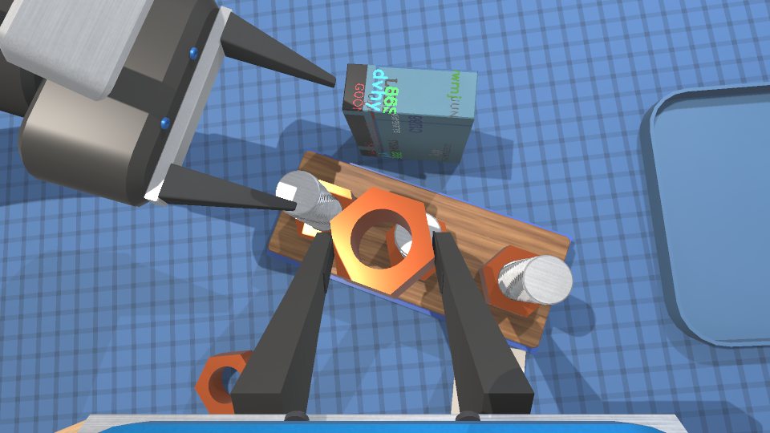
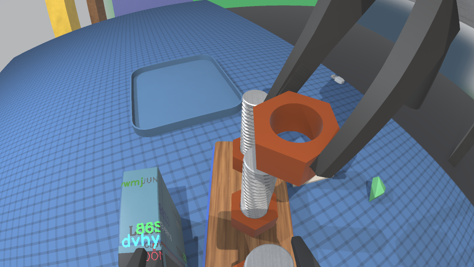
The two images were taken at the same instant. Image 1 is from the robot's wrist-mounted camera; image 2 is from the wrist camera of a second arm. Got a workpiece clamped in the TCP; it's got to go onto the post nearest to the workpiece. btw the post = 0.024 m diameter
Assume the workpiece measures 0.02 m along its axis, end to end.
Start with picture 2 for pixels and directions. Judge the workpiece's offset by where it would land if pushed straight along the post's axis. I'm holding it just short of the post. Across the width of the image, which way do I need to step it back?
To the left.

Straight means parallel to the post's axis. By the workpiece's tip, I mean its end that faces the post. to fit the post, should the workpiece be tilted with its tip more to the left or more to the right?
left

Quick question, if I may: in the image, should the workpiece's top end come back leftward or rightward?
It should come back 5° rightward.

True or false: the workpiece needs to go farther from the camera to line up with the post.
True

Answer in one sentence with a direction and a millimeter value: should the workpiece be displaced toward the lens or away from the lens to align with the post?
It should be displaced 6 mm away from the lens.

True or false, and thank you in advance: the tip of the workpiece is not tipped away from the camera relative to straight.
False
